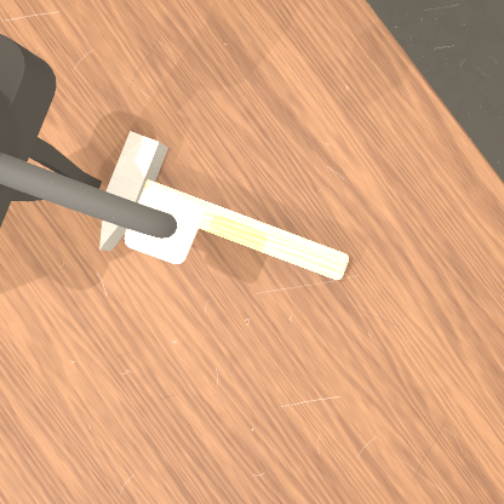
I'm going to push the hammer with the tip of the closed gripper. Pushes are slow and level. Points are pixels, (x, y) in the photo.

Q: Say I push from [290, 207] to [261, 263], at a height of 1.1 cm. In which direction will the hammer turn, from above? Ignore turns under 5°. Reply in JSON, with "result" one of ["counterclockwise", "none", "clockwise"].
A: {"result": "clockwise"}
